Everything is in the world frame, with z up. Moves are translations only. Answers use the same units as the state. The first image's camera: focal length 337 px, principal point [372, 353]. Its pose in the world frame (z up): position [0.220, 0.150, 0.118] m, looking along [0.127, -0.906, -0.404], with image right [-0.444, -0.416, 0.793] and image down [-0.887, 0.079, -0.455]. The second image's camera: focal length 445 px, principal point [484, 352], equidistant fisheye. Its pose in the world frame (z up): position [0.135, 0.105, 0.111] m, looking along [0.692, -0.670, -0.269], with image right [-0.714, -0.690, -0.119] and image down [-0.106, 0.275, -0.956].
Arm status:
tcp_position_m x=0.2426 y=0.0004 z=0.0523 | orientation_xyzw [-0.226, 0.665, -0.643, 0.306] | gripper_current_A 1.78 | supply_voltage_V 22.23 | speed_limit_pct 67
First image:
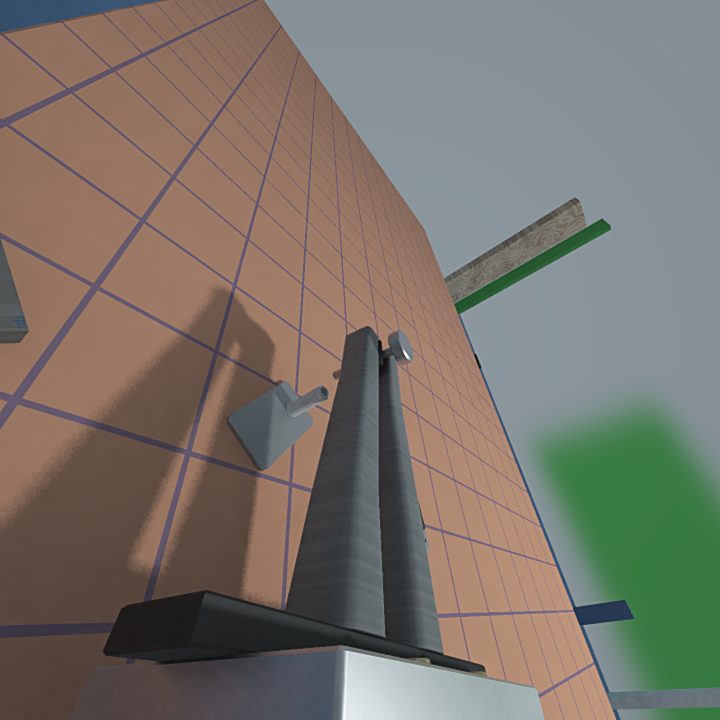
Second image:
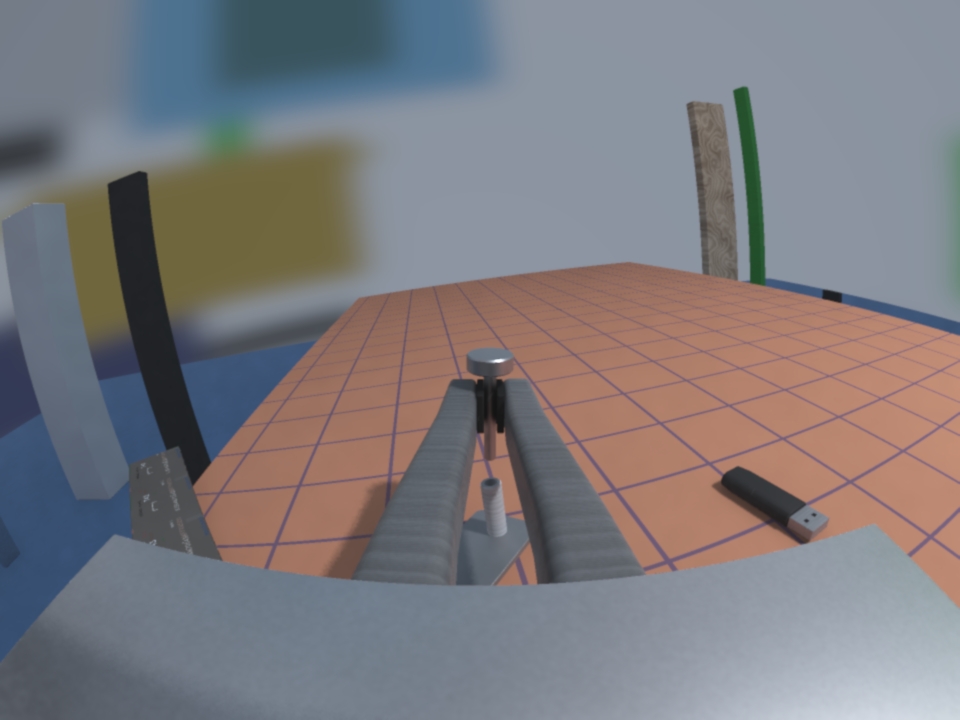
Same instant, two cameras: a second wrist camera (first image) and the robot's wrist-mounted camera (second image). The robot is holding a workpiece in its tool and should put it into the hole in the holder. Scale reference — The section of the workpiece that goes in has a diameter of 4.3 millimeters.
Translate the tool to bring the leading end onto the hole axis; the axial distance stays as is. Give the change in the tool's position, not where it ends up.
x=-0.0052 y=0.0060 z=0.0000
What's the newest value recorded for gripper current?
1.78 A
